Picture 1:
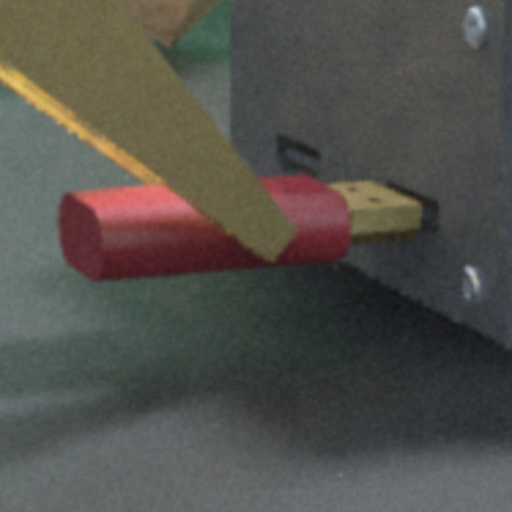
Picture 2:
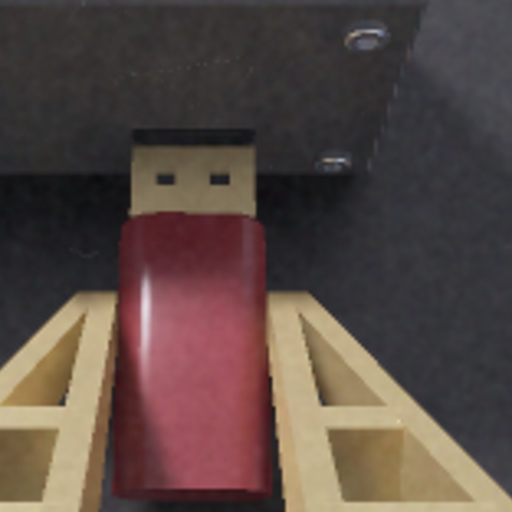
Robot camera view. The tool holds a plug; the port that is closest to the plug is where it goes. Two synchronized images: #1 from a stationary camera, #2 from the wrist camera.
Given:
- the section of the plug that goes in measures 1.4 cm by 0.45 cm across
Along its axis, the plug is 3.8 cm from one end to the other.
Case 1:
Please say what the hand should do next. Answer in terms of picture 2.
It's lined up and straight, so slide it straight in.
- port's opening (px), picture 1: (412, 211)
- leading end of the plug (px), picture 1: (396, 211)
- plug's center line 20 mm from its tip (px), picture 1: (233, 224)
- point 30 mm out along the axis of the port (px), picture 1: (165, 230)
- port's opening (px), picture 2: (193, 139)
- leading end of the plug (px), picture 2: (193, 153)
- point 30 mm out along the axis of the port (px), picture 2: (193, 396)
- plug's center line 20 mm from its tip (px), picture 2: (192, 320)
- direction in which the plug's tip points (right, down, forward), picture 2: [0.00, -0.88, 0.47]
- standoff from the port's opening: 2 mm
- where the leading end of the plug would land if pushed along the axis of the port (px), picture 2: (193, 138)
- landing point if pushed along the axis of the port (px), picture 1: (411, 210)
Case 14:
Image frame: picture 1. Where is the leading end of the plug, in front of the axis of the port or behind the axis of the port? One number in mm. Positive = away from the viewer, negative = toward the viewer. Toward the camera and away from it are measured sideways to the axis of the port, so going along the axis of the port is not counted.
0
